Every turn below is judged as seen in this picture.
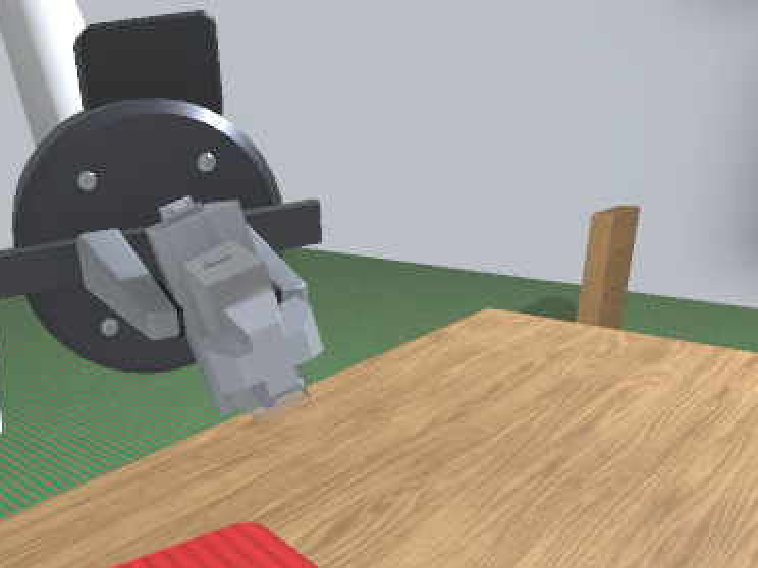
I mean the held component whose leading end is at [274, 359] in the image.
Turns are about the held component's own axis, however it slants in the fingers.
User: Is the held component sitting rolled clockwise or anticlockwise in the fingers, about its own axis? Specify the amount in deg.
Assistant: 14 degrees anticlockwise

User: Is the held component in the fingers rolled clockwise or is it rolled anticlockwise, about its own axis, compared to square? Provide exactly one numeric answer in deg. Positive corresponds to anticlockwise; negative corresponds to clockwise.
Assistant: +14
